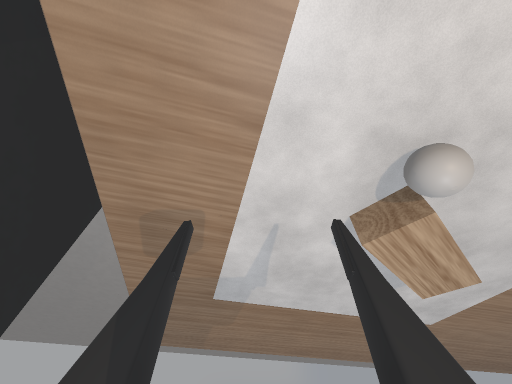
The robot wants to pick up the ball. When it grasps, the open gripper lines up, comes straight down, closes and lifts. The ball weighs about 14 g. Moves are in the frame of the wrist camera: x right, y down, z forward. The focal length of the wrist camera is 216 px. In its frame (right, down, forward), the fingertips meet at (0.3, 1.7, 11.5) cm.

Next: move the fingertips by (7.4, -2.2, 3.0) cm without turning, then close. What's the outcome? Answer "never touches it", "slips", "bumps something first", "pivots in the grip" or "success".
bumps something first

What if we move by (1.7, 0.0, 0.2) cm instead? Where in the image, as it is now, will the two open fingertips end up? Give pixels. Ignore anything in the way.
(225, 223) and (363, 222)
